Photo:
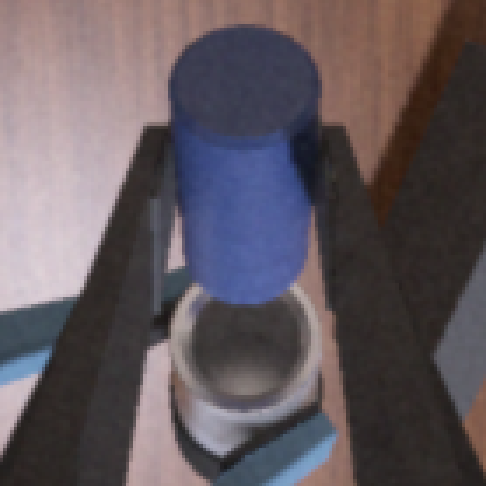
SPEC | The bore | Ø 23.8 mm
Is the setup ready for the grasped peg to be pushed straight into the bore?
Yes. It's lined up and straight, so push it straight in.
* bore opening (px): [245, 334]
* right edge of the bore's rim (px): [301, 334]
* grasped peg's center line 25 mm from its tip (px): [245, 177]
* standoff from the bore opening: 38.9 mm
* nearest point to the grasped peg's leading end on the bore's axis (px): [245, 247]
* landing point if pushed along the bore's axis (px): [245, 335]
